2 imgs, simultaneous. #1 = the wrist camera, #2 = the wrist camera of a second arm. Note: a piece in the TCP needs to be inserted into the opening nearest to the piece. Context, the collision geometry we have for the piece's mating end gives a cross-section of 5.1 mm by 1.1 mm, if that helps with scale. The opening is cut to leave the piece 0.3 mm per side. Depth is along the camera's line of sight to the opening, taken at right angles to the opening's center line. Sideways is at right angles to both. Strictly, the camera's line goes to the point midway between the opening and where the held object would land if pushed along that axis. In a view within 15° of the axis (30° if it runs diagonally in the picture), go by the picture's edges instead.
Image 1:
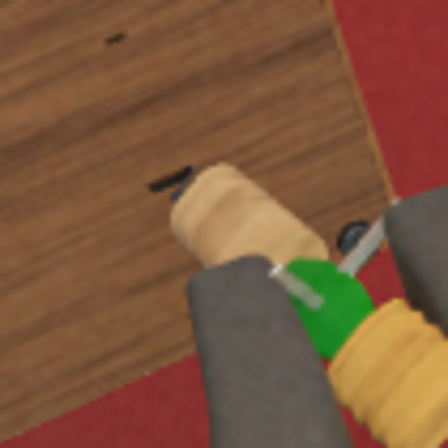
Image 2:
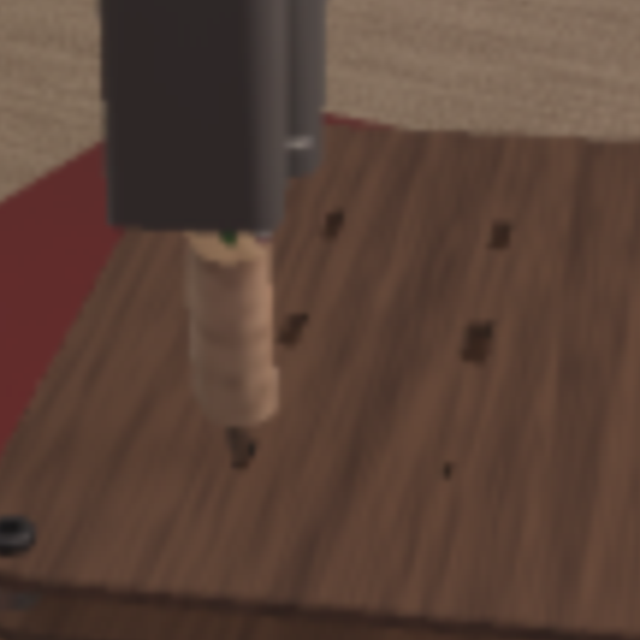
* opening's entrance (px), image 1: [170, 180]
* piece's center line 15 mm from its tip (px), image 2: [230, 318]
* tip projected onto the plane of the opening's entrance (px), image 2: [236, 460]

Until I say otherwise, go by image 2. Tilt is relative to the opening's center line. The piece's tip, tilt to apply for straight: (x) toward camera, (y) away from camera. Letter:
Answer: x

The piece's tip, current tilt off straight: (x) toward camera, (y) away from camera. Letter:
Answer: y

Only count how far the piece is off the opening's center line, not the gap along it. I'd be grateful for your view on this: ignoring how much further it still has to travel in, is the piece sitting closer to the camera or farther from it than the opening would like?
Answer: closer

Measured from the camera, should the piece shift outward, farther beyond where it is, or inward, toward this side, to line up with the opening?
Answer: Outward
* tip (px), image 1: [185, 184]
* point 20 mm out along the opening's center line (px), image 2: [239, 272]
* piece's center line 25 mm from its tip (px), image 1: [290, 278]
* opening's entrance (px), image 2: [244, 454]

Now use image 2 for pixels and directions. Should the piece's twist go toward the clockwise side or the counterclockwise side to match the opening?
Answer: clockwise

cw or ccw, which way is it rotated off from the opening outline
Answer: ccw
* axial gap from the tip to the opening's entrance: 1.3 mm
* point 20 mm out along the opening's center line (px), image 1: [237, 258]
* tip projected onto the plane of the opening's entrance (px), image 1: [181, 179]

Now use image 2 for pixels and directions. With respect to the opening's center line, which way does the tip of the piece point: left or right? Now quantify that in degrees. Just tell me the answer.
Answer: 1° right
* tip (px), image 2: [236, 449]
